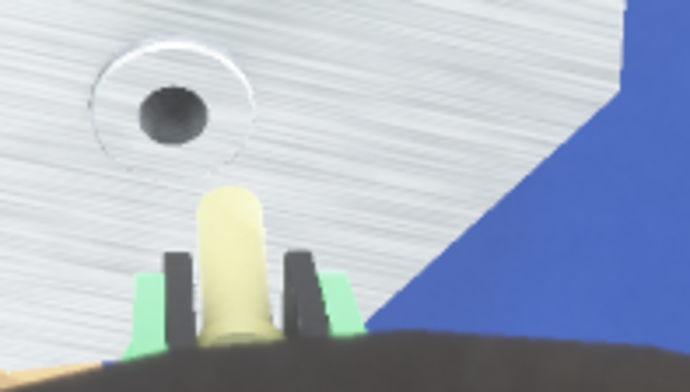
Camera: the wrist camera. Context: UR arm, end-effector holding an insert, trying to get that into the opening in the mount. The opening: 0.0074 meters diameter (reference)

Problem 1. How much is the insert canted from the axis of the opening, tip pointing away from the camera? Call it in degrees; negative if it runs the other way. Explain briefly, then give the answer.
If it were straight, the insert would be seen about 38° from end-on
It's seen about 38° from end-on
Its back end leans 38 - 38 = 0°
Final answer: 0
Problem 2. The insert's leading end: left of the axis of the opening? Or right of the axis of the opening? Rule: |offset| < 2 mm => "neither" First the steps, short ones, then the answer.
Tip at (229, 212), opening at (173, 116)
Gap along the axis ≈ 19.0 mm
Pushed straight in, it lands at (221, 101)
Its miss has a component of 48.8 px right
Scale that way ≈ 9.56 px/mm
Offset = 48.8 / 9.56 = 5.1 mm
Final answer: right
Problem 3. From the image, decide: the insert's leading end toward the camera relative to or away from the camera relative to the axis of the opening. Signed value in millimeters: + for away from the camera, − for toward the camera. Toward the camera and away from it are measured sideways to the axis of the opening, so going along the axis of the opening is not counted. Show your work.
Tip at (229, 212), opening at (173, 116)
Gap along the axis ≈ 19.0 mm
Pushed straight in, it lands at (221, 101)
Its miss has a component of 12.3 px toward the camera
Scale that way ≈ 8.01 px/mm
Offset = 12.3 / 8.01 = 1.5 mm
Final answer: -1.5
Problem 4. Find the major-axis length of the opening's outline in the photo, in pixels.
71 px
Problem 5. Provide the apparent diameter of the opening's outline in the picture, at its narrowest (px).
59 px
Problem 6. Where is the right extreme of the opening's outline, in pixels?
(208, 114)
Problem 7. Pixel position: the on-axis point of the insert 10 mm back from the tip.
(234, 280)
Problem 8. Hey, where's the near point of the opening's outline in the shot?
(171, 86)
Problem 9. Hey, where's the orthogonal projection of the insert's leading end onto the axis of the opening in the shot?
(176, 227)
